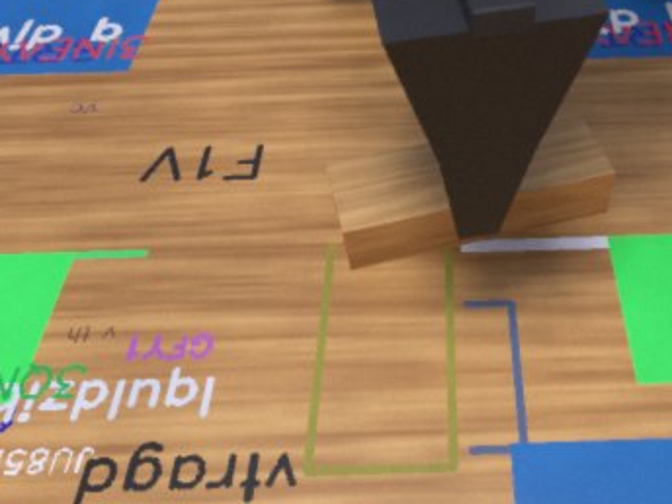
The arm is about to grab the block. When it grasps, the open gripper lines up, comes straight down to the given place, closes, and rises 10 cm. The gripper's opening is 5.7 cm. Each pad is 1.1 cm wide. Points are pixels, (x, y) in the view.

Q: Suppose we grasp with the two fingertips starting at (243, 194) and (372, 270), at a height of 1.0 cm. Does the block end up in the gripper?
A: No
